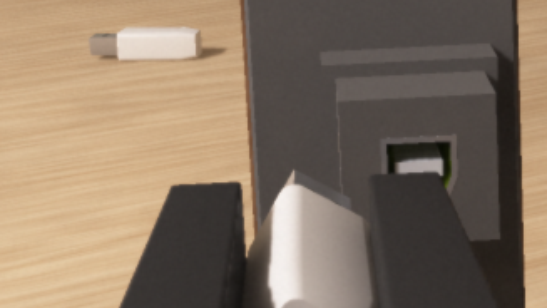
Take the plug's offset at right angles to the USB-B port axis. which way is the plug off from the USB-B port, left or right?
left

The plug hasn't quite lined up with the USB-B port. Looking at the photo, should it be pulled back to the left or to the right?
It should be pulled back to the right.

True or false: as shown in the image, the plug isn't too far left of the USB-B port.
False

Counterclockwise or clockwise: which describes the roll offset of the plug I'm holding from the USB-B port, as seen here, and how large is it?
Clockwise, 32°.

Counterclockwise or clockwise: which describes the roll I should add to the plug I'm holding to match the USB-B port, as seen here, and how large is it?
Counterclockwise, 32°.

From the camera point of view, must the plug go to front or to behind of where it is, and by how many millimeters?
To behind, 2 mm

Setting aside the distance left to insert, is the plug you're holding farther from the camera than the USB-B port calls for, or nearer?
Nearer
